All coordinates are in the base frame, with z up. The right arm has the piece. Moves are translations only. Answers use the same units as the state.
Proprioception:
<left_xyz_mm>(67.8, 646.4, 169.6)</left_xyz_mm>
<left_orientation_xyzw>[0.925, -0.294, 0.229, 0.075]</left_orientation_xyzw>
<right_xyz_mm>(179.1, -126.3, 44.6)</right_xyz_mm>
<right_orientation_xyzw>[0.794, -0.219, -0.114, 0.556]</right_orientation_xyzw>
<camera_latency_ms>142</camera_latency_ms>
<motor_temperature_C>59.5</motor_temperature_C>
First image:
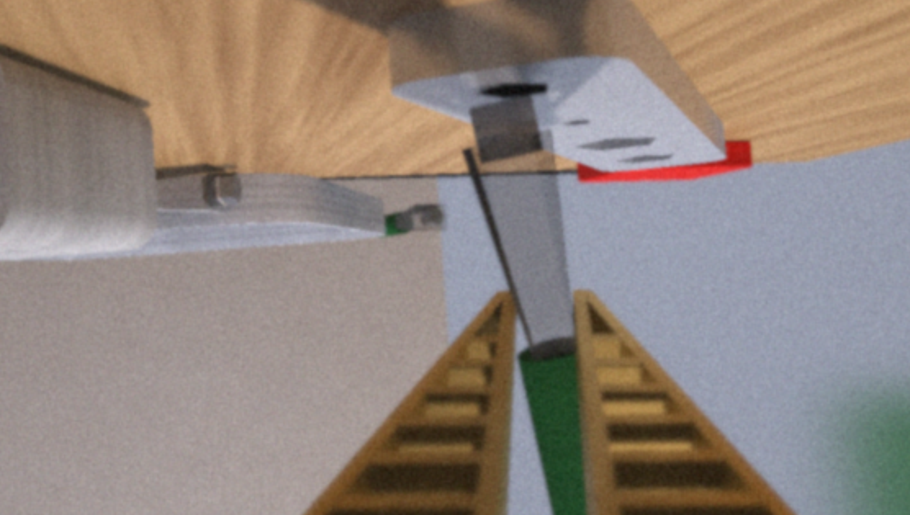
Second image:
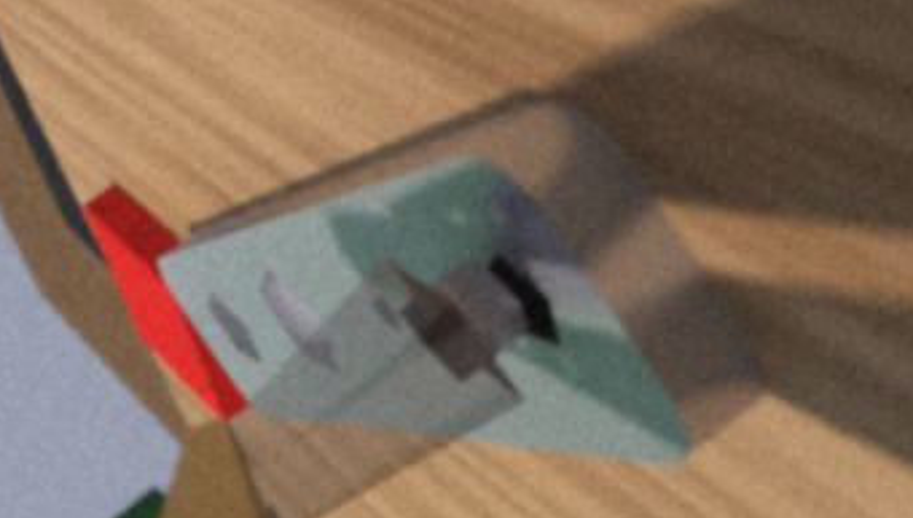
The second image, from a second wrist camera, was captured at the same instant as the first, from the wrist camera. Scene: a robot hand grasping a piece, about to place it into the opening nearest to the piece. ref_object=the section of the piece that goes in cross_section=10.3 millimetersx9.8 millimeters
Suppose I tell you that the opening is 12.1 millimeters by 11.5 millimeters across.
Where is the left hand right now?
(67.8, 646.4, 169.6)
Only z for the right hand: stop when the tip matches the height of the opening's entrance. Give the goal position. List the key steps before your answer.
Now at (179.1, -126.3, 44.6)
Move by (0.0, 0.0, -1.6)
x: 179.1 + 0.0 = 179.1
y: -126.3 + 0.0 = -126.3
z: 44.6 - 1.6 = 43.0
Final answer: (179.1, -126.3, 43.0)
